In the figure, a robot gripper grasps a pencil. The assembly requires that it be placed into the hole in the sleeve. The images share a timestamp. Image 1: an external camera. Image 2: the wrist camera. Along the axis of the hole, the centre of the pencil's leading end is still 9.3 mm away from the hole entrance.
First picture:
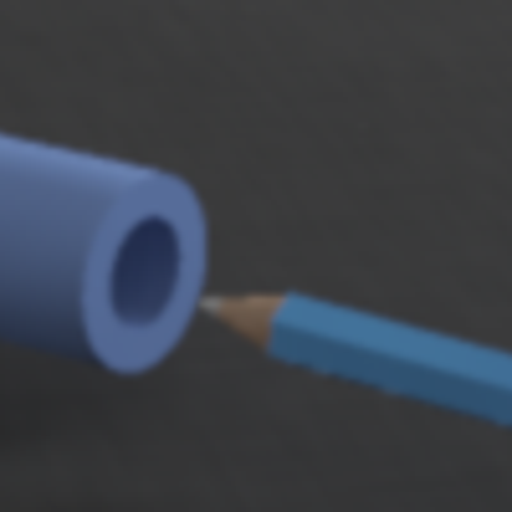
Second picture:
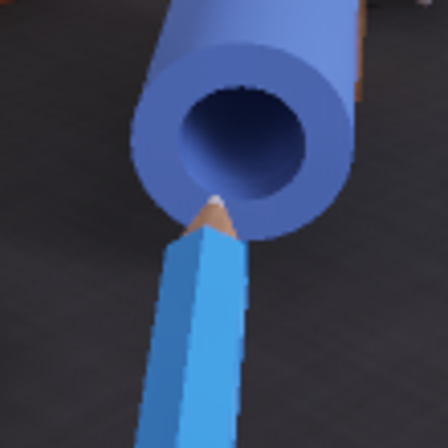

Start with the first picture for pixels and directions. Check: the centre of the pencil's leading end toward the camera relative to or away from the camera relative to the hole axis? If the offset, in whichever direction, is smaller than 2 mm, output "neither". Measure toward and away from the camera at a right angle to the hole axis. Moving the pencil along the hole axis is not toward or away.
neither

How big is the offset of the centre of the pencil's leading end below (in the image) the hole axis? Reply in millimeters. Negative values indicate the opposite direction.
1.7

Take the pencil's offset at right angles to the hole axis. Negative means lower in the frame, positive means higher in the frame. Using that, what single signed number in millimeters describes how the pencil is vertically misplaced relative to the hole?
-1.7 mm

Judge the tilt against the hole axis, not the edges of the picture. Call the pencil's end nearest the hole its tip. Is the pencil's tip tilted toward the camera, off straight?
Yes.

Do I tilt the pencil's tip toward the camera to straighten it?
No.

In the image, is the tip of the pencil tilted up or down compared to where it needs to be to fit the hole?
up

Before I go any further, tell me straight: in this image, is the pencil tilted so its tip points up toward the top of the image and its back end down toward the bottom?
Yes
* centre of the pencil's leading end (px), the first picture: (202, 303)
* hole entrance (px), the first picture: (145, 272)
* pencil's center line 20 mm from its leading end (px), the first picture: (354, 346)
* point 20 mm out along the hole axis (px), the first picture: (291, 308)
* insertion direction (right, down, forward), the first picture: [-0.83, -0.06, 0.55]
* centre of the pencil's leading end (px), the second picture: (215, 198)
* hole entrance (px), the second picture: (241, 144)
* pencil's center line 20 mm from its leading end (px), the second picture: (200, 319)
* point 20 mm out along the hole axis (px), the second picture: (225, 243)
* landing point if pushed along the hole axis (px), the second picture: (223, 154)
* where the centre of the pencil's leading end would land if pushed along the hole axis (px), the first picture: (135, 287)

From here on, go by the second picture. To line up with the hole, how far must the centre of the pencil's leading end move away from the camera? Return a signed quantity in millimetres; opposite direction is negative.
-1.4

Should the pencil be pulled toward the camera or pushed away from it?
pulled
